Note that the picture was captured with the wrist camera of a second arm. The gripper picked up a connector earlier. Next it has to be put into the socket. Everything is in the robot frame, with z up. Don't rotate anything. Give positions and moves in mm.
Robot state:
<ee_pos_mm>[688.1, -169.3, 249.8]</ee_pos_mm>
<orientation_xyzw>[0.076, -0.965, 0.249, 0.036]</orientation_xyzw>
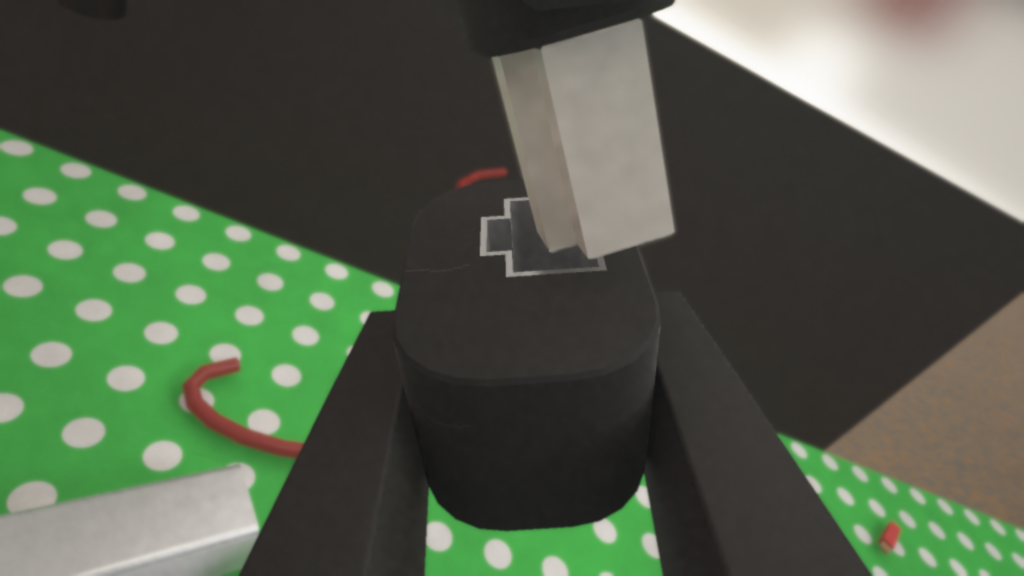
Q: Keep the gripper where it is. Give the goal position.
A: [688.1, -169.3, 249.8]
